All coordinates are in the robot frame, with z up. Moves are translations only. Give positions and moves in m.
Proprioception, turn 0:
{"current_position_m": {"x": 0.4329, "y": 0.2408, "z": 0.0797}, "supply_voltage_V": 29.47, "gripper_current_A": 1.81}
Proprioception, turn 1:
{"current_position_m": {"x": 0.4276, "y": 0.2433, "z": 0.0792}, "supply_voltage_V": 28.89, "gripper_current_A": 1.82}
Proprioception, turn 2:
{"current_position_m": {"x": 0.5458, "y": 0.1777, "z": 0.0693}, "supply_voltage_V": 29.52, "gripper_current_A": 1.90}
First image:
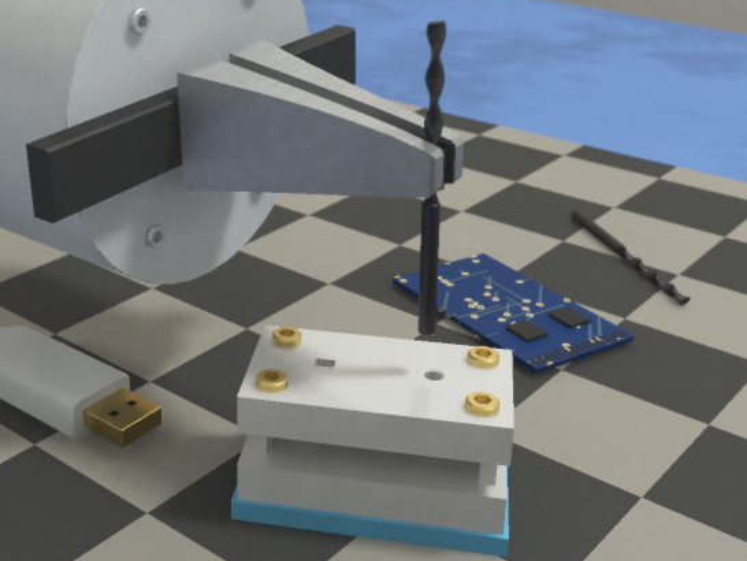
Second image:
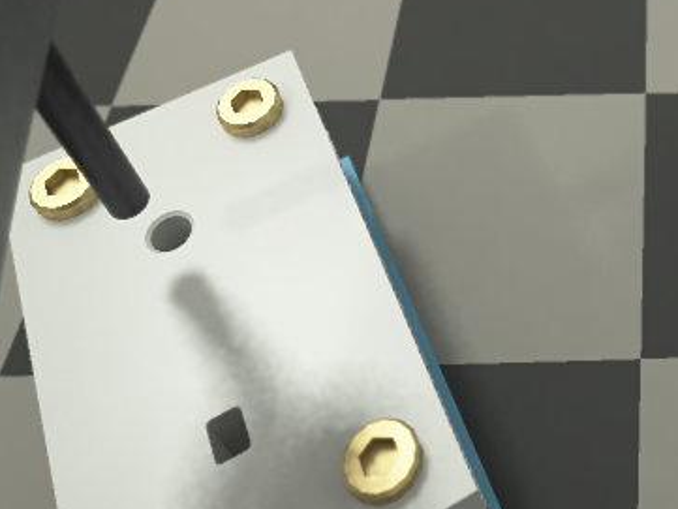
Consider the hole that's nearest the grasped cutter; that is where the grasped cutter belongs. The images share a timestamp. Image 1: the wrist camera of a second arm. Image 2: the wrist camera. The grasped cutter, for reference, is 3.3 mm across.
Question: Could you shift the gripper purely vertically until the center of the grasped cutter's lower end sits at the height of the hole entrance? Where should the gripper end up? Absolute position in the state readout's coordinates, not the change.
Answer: {"x": 0.5458, "y": 0.1777, "z": 0.0609}

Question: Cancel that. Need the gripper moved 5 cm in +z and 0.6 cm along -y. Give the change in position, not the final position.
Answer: {"x": 0.0000, "y": -0.0060, "z": 0.0500}
